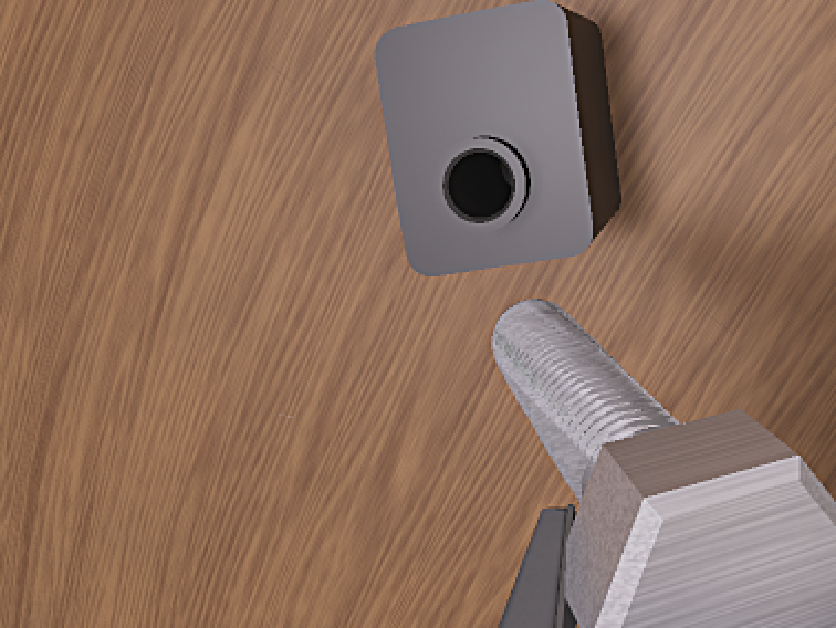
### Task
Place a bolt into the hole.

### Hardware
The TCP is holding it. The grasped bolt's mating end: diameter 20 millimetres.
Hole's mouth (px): [478, 185]
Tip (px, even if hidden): [532, 339]
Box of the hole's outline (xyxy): [446, 152, 510, 218]
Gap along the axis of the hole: 75 mm
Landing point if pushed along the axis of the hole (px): [580, 273]
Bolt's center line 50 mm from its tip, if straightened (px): [479, 415]
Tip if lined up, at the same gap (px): [396, 223]
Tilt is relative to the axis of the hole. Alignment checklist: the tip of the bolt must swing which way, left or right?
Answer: right
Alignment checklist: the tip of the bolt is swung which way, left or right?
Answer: left
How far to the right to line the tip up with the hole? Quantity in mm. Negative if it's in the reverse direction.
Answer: -30
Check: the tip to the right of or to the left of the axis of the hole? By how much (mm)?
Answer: Right, 30 mm
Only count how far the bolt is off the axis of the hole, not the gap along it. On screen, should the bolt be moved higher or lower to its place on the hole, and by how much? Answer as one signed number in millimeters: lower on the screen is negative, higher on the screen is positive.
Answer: +28 mm
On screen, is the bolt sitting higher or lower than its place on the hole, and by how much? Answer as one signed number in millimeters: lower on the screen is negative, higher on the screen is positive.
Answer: -28 mm
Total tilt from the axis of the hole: 22°
